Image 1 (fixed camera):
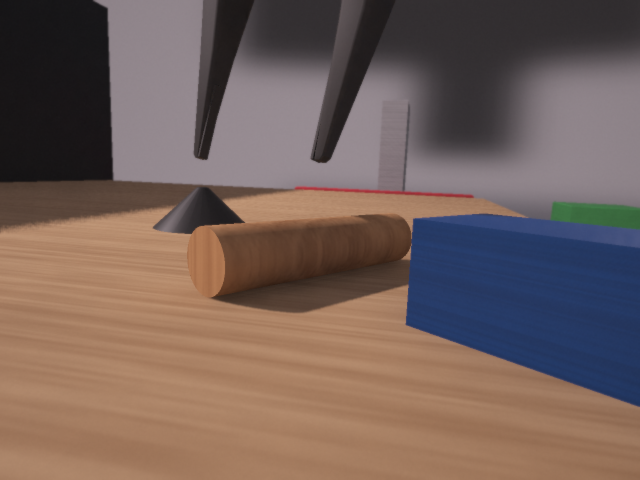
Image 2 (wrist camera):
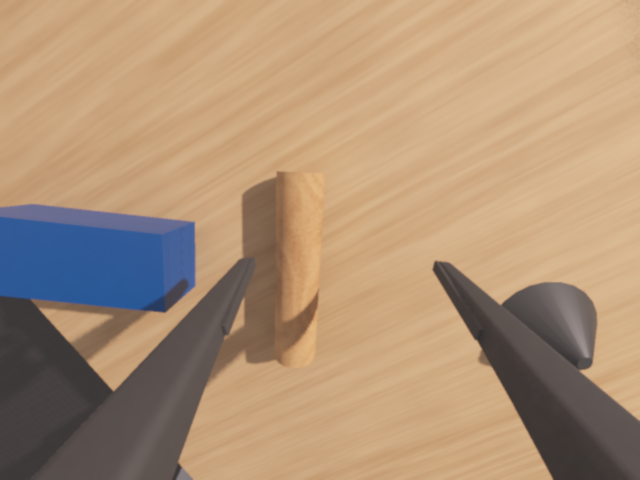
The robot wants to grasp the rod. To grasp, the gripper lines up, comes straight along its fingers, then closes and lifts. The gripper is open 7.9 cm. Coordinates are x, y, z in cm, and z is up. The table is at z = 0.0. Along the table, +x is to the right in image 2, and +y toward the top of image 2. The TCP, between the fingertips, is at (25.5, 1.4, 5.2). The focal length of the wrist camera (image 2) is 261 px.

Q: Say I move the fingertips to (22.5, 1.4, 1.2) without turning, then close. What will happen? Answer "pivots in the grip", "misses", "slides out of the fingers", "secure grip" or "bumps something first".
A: secure grip
